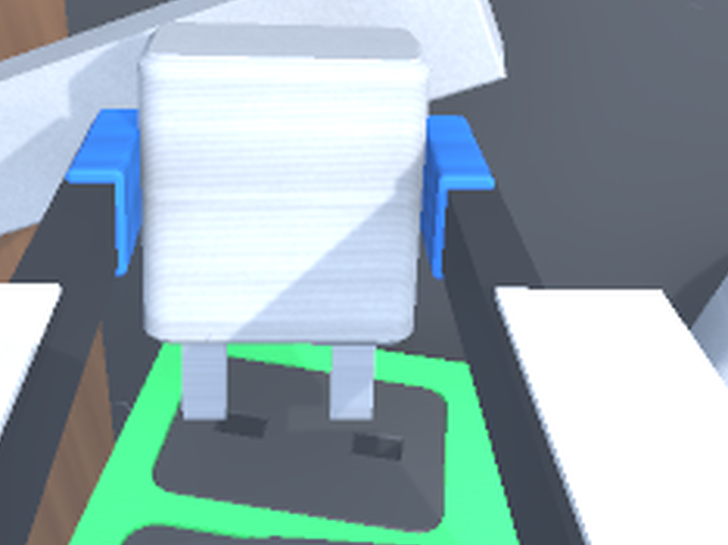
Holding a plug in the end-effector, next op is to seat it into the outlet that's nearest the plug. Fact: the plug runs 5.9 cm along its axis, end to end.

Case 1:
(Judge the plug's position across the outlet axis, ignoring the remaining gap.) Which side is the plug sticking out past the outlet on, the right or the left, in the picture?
left

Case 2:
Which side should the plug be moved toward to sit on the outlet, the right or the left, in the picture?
right

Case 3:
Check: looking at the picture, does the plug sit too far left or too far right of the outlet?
Too far left

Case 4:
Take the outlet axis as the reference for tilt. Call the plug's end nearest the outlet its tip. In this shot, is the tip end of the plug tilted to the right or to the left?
It's tilted to the right.

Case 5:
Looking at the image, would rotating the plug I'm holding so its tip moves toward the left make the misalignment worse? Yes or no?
No

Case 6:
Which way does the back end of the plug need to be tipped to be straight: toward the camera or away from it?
The back end needs to be tipped toward the camera.

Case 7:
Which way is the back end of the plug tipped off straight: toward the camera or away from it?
The back end is tipped away from the camera.

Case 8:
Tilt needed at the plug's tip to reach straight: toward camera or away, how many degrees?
Away, 3°

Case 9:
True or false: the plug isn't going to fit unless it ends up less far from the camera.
False

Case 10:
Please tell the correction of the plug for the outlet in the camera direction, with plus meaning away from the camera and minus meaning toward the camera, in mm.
+5.3 mm

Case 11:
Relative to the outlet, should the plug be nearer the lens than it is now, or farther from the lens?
Farther

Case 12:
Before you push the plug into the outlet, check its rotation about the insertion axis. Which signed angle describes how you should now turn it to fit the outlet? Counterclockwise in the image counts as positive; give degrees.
-9°
